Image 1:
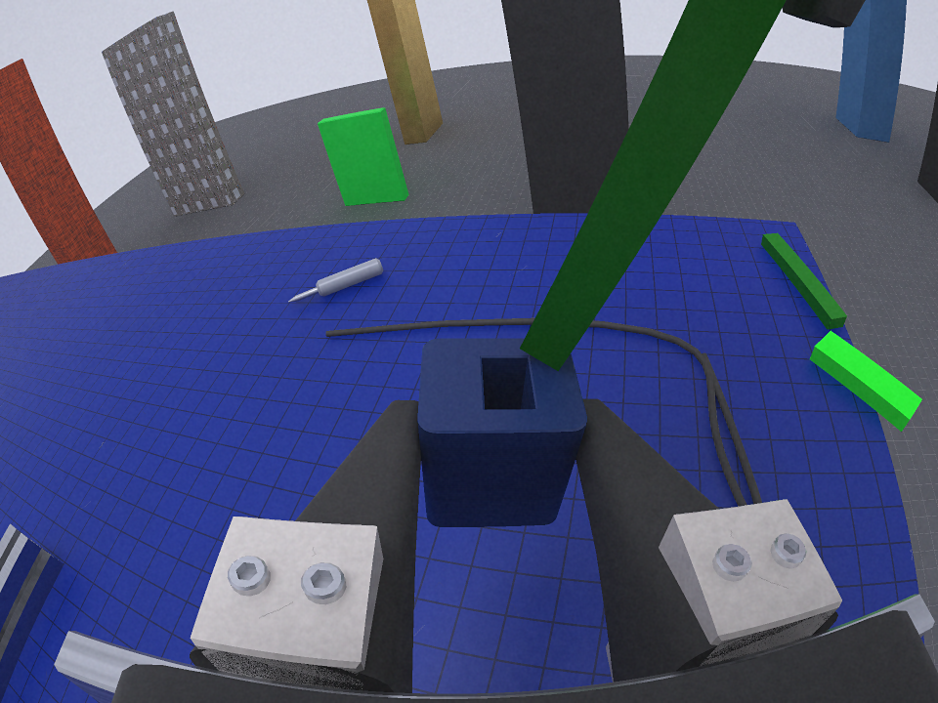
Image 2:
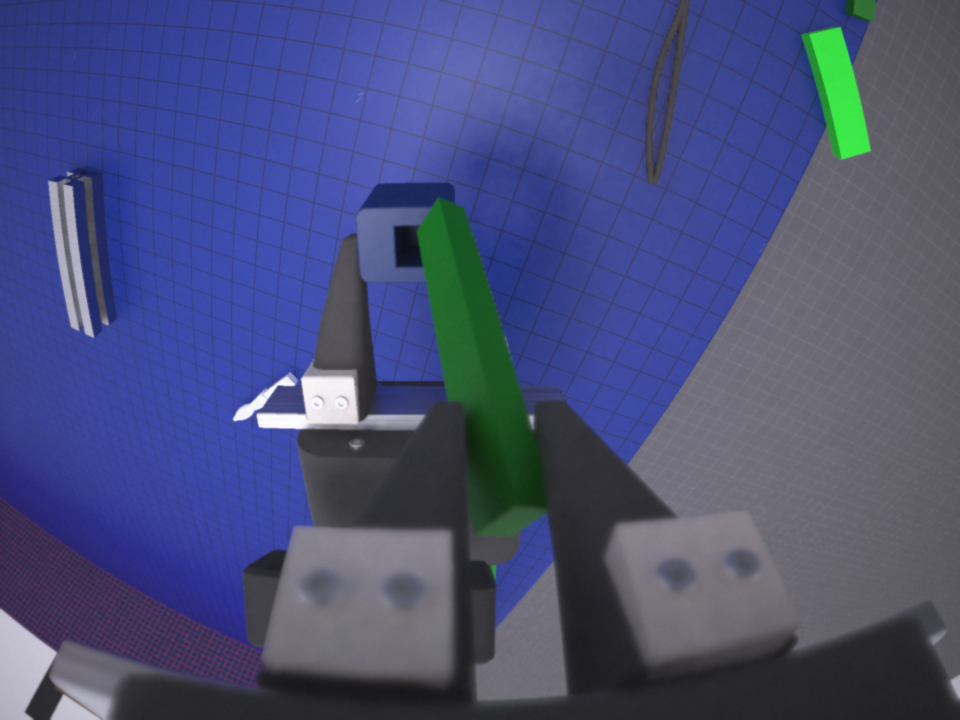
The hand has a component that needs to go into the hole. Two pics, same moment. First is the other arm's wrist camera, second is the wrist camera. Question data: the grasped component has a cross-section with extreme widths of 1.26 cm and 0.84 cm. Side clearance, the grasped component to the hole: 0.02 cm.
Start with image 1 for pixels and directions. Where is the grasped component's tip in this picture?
(551, 337)
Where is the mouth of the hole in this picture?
(507, 381)
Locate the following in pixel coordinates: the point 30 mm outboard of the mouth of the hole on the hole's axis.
(521, 231)
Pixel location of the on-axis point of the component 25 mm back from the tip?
(601, 251)
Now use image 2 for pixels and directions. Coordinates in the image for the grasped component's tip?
(440, 218)
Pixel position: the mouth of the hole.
(409, 247)
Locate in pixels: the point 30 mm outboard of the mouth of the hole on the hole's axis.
(399, 289)
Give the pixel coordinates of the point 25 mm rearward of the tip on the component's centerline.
(453, 274)
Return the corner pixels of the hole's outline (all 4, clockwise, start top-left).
(394, 226), (424, 226), (425, 267), (396, 267)
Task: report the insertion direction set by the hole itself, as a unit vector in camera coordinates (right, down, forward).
[-0.03, -0.54, 0.84]
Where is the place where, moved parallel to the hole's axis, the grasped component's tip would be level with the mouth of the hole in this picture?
(440, 216)
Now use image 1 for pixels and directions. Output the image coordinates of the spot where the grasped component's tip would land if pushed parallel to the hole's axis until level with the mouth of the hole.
(550, 346)
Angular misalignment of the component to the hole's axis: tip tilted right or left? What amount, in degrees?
12° left
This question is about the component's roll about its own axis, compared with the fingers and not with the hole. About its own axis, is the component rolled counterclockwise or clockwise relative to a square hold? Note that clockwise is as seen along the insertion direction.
clockwise
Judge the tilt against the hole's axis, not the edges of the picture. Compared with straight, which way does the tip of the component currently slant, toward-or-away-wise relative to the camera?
Away from the camera
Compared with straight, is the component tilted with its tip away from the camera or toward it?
It's tilted with its tip away from the camera.
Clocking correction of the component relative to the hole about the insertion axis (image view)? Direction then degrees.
CCW 29 deg
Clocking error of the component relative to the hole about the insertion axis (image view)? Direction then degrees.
CW 29 deg
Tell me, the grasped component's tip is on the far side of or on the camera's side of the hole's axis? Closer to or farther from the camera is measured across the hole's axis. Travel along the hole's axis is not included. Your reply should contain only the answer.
far side
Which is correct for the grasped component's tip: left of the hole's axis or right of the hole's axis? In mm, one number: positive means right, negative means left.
7.0
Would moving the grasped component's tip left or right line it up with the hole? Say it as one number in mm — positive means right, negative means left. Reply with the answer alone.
-7.0
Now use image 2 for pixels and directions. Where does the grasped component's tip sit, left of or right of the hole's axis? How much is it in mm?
7.2 mm right
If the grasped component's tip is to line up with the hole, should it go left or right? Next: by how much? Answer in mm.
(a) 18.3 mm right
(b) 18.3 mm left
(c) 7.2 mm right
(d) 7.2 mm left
d
